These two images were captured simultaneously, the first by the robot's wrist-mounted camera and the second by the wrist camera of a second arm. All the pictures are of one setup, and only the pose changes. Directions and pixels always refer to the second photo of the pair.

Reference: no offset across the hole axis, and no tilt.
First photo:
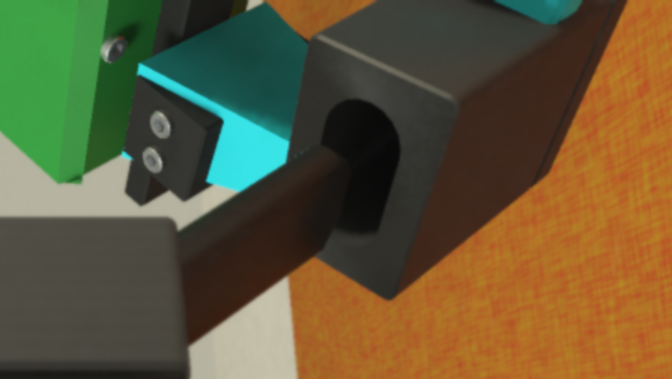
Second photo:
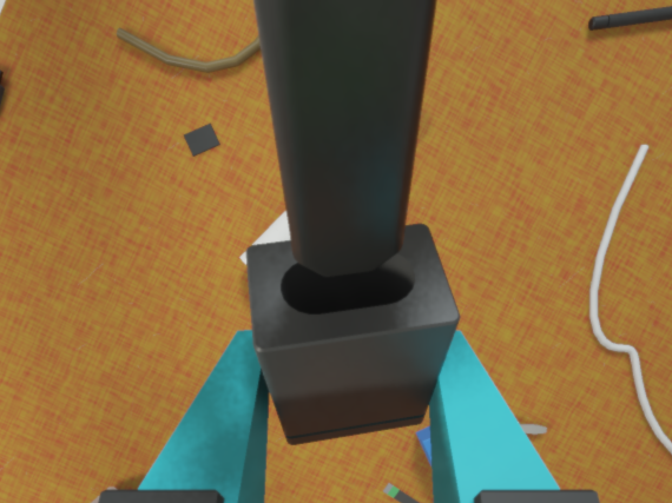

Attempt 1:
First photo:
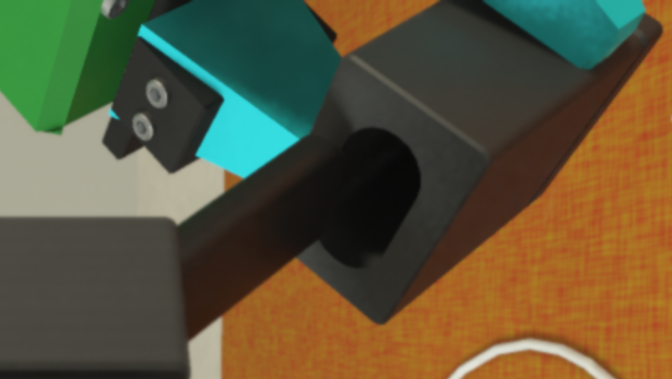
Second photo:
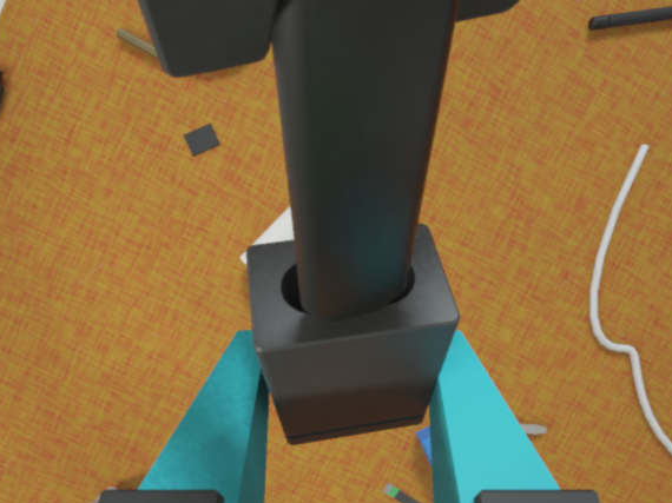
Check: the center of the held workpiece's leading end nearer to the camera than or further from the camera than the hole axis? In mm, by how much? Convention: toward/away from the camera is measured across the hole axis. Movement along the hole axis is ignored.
nearer, 5.5 mm
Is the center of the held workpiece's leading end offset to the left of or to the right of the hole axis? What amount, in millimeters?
right, 0.9 mm
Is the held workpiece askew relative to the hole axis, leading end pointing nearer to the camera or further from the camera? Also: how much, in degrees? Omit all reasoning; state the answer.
nearer, 2°
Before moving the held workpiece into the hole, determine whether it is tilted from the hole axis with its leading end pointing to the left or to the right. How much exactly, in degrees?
left, 1°
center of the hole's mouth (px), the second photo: [348, 280]
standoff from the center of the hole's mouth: 0.3 mm

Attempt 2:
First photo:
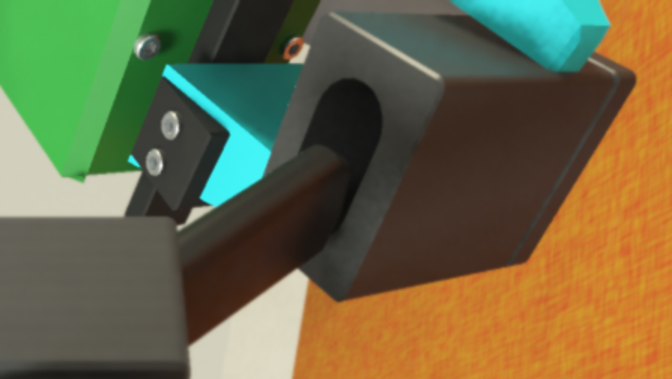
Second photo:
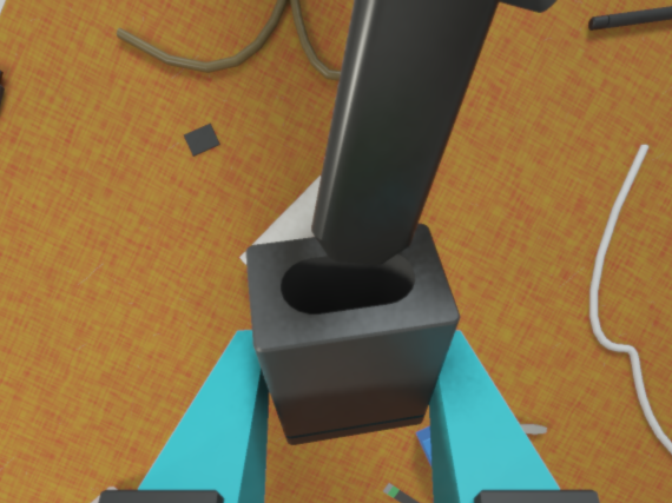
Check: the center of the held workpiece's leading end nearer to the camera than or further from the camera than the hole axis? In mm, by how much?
further, 3.7 mm
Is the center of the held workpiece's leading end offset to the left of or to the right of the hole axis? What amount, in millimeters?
right, 1.3 mm
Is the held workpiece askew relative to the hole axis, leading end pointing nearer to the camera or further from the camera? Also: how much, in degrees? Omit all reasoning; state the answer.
nearer, 15°
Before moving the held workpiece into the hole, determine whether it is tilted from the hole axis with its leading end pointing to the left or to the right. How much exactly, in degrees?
left, 13°
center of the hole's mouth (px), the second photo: [348, 280]
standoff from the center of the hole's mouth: 1.6 mm
